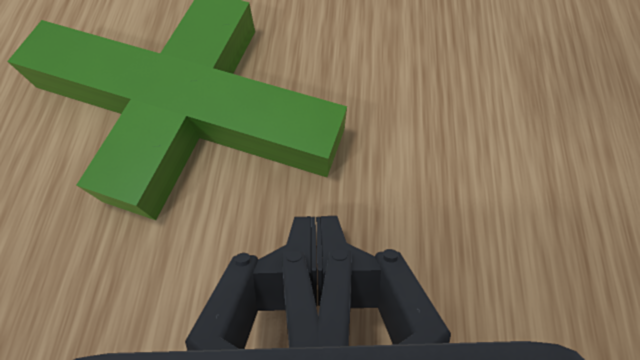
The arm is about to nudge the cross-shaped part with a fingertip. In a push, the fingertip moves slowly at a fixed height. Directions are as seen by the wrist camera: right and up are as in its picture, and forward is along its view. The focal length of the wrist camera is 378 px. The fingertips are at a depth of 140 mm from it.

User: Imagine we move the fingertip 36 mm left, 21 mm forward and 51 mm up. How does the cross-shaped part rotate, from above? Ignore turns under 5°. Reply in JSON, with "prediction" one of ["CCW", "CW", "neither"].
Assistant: {"prediction": "CCW"}
